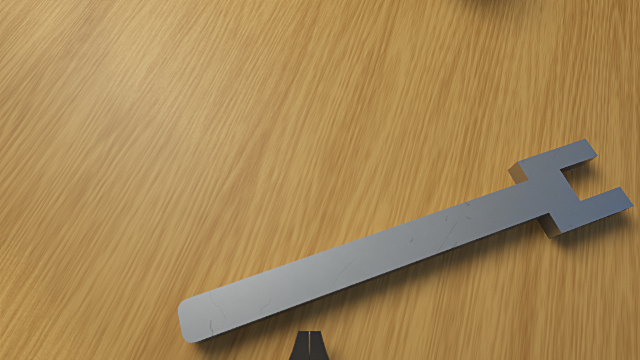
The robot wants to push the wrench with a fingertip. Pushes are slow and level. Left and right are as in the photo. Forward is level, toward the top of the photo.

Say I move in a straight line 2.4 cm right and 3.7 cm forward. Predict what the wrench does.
It slides, and turns clockwise by about 10° (seen from above).
